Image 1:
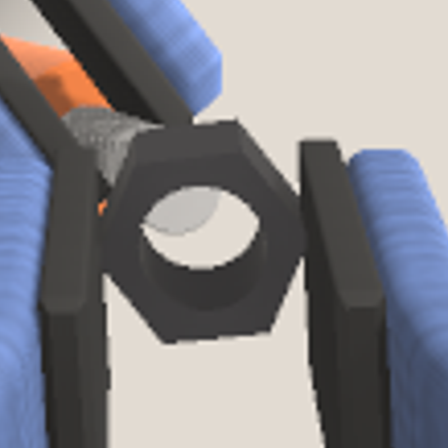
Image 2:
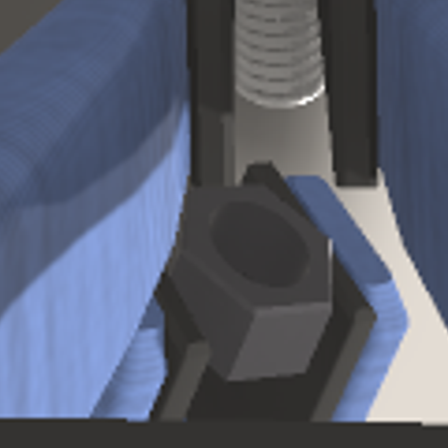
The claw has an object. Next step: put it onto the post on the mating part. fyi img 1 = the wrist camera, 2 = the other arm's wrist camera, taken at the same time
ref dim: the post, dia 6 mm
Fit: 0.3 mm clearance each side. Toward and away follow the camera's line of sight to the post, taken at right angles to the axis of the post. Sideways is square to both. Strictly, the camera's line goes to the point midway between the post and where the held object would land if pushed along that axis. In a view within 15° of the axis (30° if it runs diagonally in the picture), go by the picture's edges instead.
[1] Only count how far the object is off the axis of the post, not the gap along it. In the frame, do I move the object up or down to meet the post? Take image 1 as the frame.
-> up
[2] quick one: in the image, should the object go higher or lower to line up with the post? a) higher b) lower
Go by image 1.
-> a
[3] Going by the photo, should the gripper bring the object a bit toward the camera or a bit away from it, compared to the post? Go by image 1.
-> A bit away from the camera, 1.6 mm.
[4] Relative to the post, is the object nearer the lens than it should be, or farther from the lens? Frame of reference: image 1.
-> Nearer
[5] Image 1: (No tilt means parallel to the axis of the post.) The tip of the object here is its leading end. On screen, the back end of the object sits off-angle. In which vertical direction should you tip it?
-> Up
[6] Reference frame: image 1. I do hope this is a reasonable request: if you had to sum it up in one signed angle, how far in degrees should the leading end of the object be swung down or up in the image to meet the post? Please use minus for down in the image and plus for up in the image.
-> -20°
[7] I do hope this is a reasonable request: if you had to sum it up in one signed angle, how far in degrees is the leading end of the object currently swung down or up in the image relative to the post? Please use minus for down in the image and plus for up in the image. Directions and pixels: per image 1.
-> +20°
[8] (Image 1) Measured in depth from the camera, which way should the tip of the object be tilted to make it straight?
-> Toward the camera
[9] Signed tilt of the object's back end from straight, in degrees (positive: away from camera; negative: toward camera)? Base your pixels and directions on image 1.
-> -8°
